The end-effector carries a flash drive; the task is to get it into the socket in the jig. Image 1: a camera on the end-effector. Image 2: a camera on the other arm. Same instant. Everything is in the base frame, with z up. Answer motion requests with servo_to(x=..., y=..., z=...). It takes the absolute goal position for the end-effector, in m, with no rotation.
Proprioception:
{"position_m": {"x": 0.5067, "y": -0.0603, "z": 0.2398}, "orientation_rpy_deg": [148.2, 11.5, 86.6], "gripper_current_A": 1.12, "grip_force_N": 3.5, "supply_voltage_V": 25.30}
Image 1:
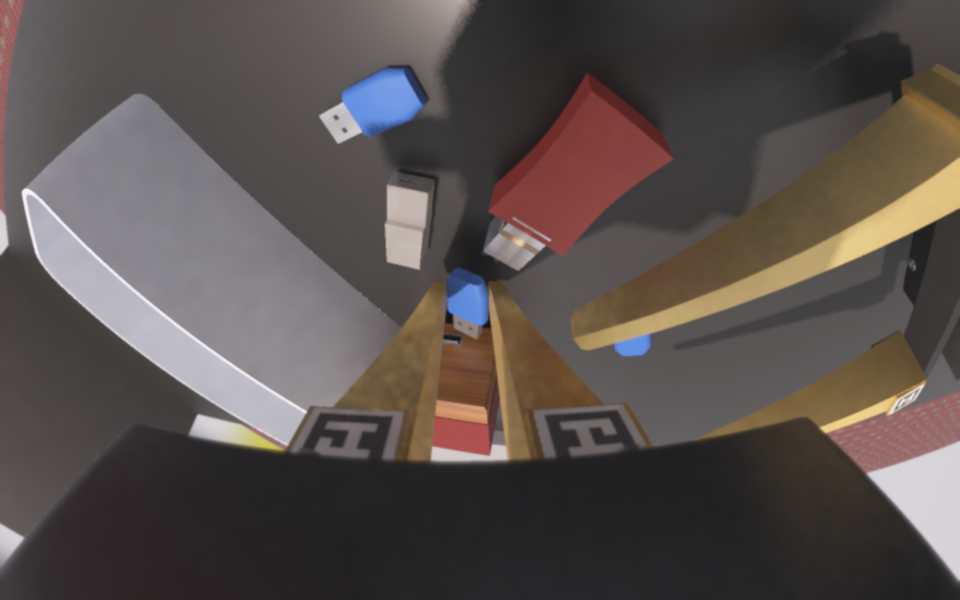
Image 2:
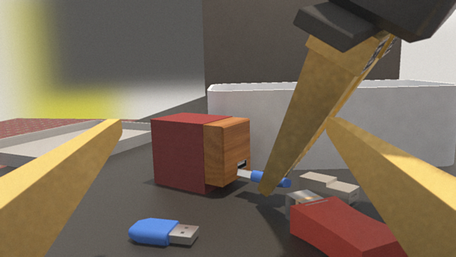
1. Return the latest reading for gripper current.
1.12 A
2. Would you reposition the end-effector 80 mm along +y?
servo_to(x=0.5067, y=0.0197, z=0.2398)
